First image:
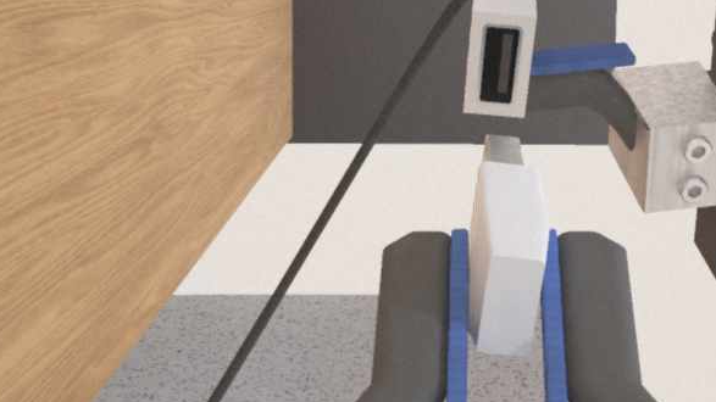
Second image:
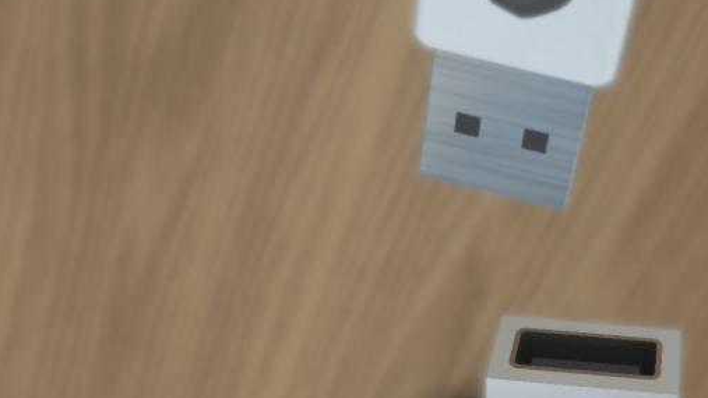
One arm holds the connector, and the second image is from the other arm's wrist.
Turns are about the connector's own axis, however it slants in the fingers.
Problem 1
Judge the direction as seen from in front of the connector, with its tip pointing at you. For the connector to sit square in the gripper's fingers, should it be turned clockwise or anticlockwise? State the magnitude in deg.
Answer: Clockwise, 8°
